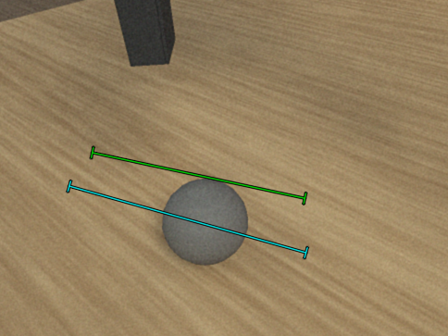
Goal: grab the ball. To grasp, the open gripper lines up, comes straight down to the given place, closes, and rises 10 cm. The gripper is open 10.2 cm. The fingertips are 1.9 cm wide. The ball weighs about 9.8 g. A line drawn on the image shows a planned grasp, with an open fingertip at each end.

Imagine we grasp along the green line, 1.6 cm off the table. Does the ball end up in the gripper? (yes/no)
no
